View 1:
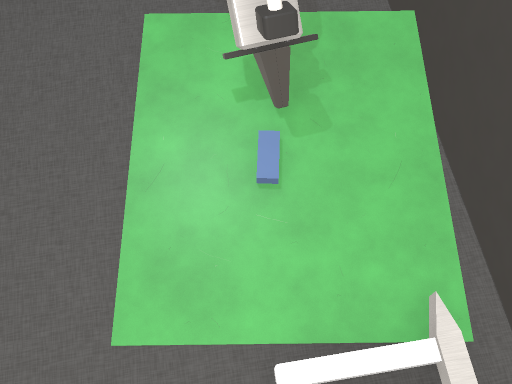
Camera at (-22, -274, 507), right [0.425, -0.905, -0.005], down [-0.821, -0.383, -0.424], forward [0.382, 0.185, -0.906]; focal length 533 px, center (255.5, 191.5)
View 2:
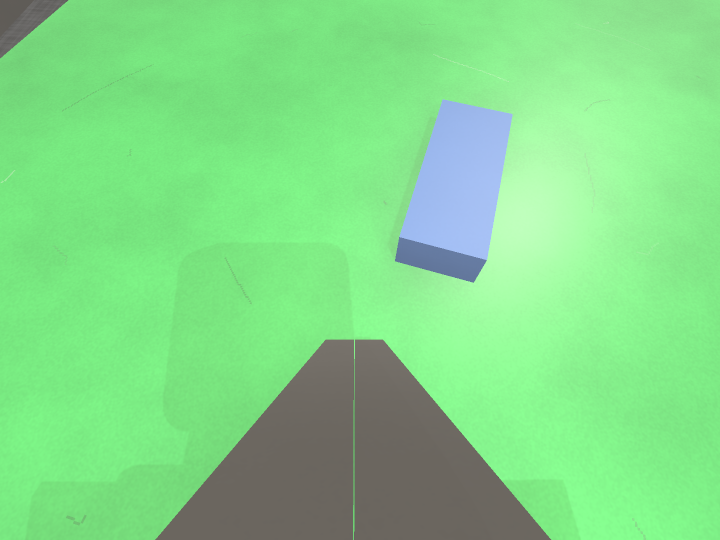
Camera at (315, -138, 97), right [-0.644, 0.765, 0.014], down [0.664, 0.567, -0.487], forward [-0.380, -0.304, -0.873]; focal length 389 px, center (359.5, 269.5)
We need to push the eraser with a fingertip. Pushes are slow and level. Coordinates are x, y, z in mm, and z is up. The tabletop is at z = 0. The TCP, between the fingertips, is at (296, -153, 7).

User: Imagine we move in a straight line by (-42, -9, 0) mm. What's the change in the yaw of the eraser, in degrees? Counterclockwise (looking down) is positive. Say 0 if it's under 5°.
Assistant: 0

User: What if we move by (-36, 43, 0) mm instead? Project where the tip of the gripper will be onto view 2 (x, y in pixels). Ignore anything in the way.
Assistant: (593, 372)

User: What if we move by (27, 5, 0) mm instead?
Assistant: (289, 485)

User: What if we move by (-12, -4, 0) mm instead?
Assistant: (371, 322)
